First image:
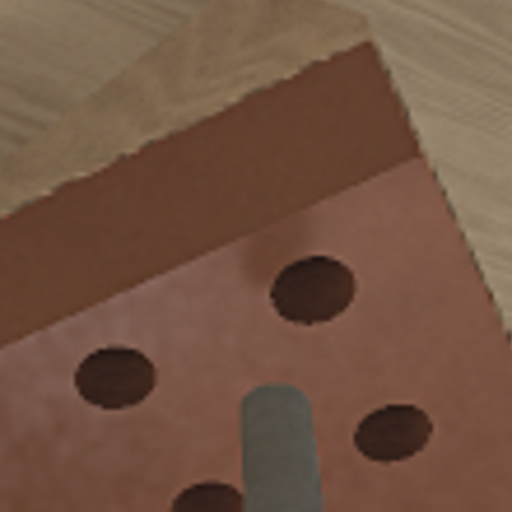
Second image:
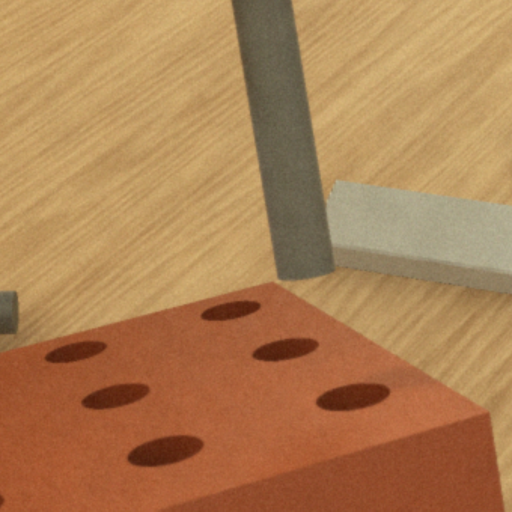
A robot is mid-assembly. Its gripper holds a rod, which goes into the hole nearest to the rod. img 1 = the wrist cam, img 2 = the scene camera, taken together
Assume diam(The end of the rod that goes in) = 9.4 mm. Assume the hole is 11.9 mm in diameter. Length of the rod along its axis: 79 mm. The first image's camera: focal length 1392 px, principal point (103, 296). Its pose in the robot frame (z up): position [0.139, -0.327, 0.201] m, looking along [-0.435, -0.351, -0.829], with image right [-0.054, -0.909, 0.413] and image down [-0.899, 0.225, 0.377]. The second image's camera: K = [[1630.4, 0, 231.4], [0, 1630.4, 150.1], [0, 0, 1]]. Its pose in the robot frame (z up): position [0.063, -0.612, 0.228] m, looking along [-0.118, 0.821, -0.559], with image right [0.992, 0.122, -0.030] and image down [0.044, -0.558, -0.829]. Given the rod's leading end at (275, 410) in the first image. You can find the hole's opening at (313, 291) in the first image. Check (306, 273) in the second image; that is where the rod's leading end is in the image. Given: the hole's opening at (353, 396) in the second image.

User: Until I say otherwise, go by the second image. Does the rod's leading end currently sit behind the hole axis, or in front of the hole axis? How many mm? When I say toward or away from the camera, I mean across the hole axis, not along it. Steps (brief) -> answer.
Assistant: The second image: tip at (306, 273), hole at (353, 396)
The first image: tip at (275, 410), hole at (313, 291)
Let g be the gap along the axis, d the offset away from the second image's camera, and s the offset to the right in the second image
s ≈ -3.9 mm
In the second image it looks 20.4 mm out along the axis: 0.94 g + 0.34 d = 20.4
In the first image it looks -9.0 mm across the axis (right is positive): -0.99 d + 0.15 s = -9.0
Solving: g = 18.6 mm, d = 8.5 mm
Answer: 8.5 mm behind
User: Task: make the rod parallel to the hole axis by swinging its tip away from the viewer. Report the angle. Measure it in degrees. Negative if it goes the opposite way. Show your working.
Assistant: If it were straight, the rod would be seen about 75° from end-on
It's seen about 80° from end-on
Its tail end leans 80 - 75 = 5° away from the viewer, so its tip points toward the viewer
Answer: 5
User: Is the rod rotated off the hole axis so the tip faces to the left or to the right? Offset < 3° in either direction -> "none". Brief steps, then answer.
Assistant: Tip at (306, 273)
30 mm back along its center line: (276, 89)
If it were straight, that would be at (274, 91)
The difference has a component of 1.4 px to the right
At about 6.36 px/mm, that's 1.4 / 6.36 = 0.2 mm
Its tail end leans asin(0.2 / 30) = 0° that way
Answer: none
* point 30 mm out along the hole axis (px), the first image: (356, 438)
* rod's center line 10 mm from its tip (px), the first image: (280, 464)
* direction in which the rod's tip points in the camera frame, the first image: [0.04, -0.60, 0.80]
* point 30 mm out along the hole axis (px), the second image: (321, 213)
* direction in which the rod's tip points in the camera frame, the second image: [0.17, 0.98, 0.10]
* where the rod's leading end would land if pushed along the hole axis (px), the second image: (325, 383)
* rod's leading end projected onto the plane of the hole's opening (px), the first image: (255, 322)
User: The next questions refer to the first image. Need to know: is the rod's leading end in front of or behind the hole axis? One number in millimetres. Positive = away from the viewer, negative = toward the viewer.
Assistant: 3.0
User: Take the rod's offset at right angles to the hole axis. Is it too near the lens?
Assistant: No
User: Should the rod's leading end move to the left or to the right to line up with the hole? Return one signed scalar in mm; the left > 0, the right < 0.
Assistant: -8.9
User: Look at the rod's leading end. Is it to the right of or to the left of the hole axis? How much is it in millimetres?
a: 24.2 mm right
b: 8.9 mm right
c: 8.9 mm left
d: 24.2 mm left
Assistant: c
